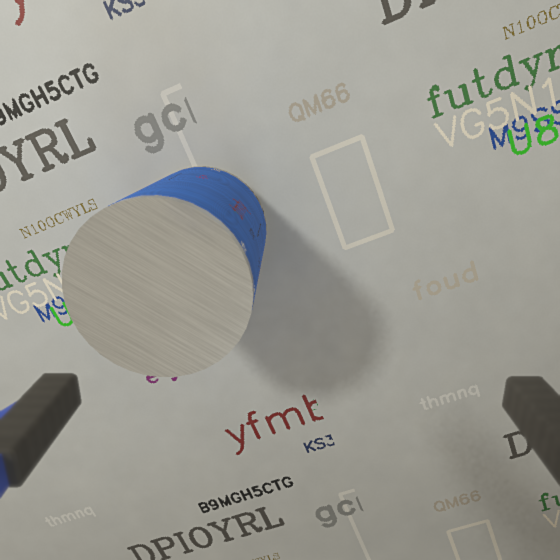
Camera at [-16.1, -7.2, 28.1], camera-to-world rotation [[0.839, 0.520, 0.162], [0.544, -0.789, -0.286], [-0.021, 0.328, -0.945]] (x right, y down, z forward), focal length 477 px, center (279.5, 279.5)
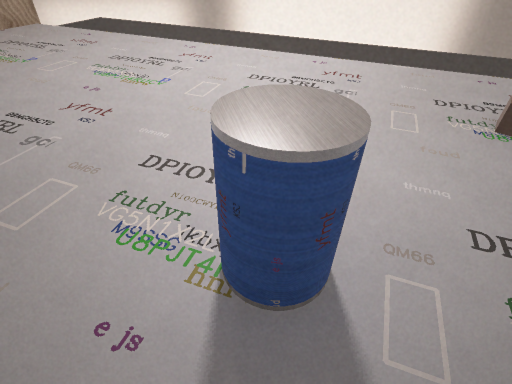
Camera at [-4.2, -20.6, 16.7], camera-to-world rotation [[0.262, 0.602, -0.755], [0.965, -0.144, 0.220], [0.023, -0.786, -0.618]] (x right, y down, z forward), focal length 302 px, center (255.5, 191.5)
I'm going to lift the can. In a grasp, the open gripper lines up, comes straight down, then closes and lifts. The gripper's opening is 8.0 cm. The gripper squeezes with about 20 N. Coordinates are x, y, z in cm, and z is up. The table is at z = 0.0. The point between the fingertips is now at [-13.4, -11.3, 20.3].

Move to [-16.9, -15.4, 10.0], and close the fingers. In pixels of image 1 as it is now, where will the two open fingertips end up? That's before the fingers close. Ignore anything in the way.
[64, 282] and [260, 283]

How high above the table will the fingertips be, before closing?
10.0 cm

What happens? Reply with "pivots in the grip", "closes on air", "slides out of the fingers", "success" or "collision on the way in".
success

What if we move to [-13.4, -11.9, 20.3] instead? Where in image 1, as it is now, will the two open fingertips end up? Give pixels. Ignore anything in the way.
[66, 412] and [480, 415]

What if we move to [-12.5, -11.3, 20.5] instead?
[116, 418] and [544, 422]
